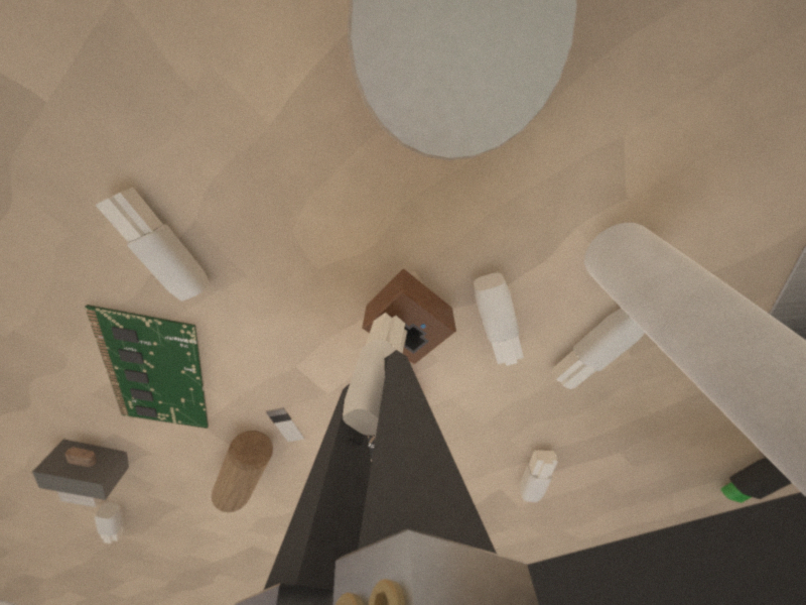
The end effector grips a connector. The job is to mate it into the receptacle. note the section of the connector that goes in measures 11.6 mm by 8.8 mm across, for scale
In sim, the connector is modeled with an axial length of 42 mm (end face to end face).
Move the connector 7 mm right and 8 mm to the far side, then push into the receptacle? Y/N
No. Swing the connector's back end 7° right and 4° to the near side, pivoting on its leading end. Turn it 4° counterclockwise, as seen from its back end. Then make that move, and push it straight in.
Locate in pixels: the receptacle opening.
(408, 338)
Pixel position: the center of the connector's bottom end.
(390, 325)
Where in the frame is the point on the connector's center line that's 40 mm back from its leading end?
(366, 415)
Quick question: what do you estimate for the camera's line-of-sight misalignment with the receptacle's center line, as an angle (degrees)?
39°
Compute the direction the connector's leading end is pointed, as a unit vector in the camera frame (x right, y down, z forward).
[0.15, -0.60, 0.78]
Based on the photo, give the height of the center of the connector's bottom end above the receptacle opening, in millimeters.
3 mm
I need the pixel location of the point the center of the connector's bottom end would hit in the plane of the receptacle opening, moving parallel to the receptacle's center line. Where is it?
(390, 321)
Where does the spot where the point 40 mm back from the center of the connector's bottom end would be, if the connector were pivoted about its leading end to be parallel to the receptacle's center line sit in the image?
(383, 410)
